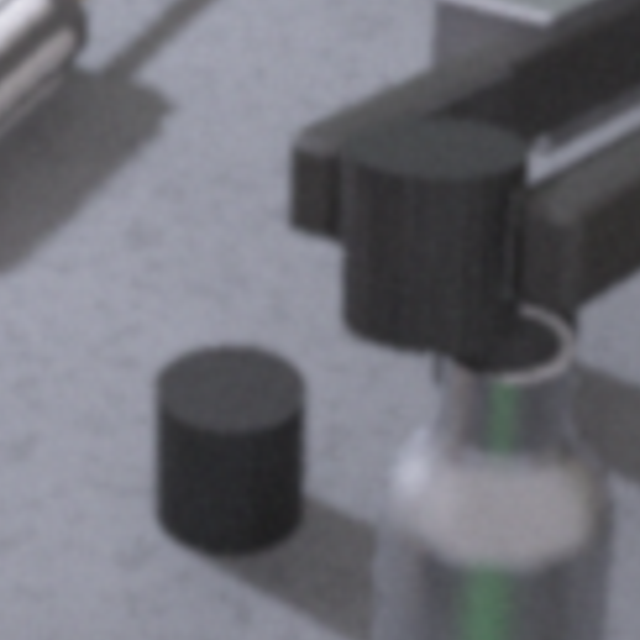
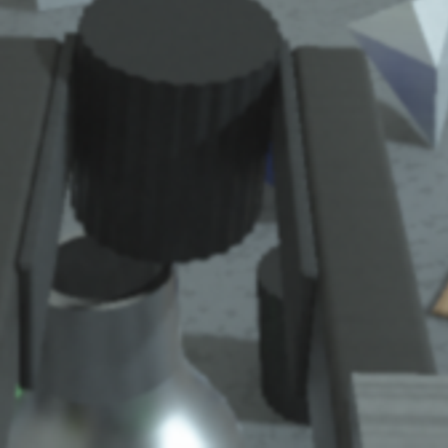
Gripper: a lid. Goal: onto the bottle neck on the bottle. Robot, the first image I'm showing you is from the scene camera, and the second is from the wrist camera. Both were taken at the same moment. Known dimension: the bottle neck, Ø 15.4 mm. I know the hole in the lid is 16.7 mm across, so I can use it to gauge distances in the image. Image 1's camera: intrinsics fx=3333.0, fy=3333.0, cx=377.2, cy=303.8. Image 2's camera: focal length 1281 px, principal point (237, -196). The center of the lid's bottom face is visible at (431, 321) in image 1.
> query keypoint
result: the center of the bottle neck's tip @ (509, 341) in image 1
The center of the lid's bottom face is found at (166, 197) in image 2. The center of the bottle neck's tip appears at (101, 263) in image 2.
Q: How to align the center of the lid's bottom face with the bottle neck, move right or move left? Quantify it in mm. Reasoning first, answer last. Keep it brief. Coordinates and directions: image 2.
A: Bottom at (166, 197), bottle neck at (101, 263)
Gap along the axis ≈ 3.4 mm
Pushed straight on, it lands at (167, 227)
Its miss has a component of 68.8 px right
Scale that way ≈ 9.65 px/mm
Offset = 68.8 / 9.65 = 7.1 mm
Final answer: Left, 7.1 mm
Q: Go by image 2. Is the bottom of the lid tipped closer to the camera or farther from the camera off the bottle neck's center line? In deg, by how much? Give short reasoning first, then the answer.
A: If it were straight, the lid would be seen about 62° from end-on
It's seen about 52° from end-on
Its rear end leans 62 - 52 = 10° closer to the camera, so its bottom points farther from the camera
Final answer: Farther, 10°
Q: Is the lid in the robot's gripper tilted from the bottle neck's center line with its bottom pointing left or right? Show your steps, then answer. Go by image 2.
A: Bottom at (166, 197)
20 mm back along its center line: (180, 33)
If it were straight, that would be at (156, 18)
The difference has a component of 21.7 px right
At about 9.83 px/mm, that's 21.7 / 9.83 = 2.2 mm
Its rear end leans asin(2.2 / 20) = 6° that way, so its bottom points left
Final answer: Left
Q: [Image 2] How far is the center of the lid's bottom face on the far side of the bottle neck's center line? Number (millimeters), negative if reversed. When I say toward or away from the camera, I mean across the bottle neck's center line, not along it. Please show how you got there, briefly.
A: Image 2: bottom at (166, 197), bottle neck at (101, 263)
Image 1: bottom at (431, 321), bottle neck at (509, 341)
Let g be the gap along the axis, d the offset away from image 2's camera, and s the offset to the right in image 2
s ≈ 7.1 mm
In image 2 it looks 5.8 mm out along the axis: 0.86 g + 0.51 d - 0.02 s = 5.8
In image 1 it looks 1.6 mm out along the axis: 0.83 g - 0.51 d + 0.24 s = 1.6
Solving: g = 3.5 mm, d = 5.8 mm
Final answer: 5.8
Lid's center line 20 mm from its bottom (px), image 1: (437, 154)
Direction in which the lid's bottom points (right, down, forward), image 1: [-0.02, 0.93, 0.37]
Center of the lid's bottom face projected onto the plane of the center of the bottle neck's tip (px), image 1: (430, 346)
